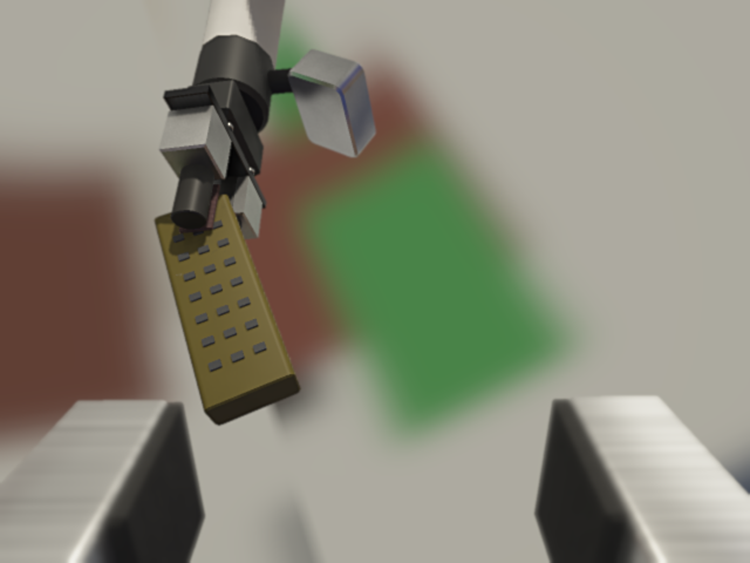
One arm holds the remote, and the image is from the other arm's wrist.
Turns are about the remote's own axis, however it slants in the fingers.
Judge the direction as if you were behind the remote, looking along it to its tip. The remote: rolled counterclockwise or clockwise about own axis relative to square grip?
Counterclockwise
